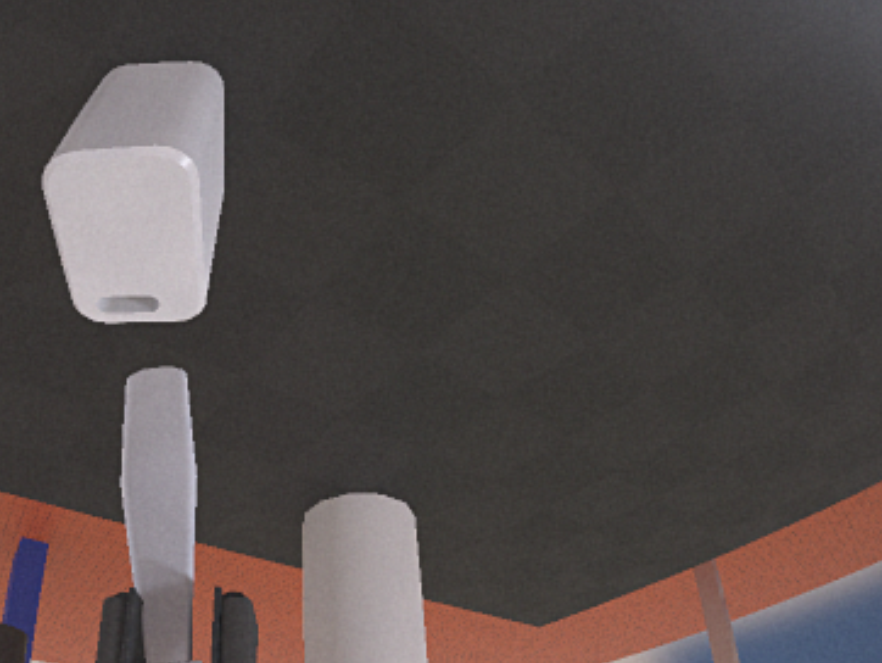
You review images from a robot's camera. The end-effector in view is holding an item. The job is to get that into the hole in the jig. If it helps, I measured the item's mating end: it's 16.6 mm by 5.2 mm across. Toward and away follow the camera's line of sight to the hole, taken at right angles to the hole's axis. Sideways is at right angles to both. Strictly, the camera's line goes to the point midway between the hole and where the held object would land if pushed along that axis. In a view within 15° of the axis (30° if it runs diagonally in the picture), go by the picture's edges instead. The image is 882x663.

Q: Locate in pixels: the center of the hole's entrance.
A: (127, 304)

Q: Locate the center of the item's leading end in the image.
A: (156, 372)

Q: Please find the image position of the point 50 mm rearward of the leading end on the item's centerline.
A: (159, 488)

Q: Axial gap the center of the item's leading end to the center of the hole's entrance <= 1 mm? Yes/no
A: no

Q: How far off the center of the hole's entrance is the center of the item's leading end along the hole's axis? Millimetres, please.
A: 12.3 mm

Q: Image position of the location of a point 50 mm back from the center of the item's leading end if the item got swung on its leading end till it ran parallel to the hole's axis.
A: (131, 535)

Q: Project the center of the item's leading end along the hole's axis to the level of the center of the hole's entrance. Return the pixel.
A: (162, 341)

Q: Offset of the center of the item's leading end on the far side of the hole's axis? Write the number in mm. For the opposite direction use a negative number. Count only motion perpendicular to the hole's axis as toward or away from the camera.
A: 11.7

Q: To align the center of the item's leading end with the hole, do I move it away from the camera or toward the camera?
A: toward

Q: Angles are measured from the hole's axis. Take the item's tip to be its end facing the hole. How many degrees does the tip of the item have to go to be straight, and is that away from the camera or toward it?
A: 21°, toward the camera

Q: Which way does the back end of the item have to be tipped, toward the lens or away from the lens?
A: Away from the lens

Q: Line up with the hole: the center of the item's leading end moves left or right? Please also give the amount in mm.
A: left, 11.9 mm

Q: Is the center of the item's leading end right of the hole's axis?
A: yes

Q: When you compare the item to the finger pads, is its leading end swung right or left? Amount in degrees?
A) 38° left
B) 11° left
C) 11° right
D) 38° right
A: B
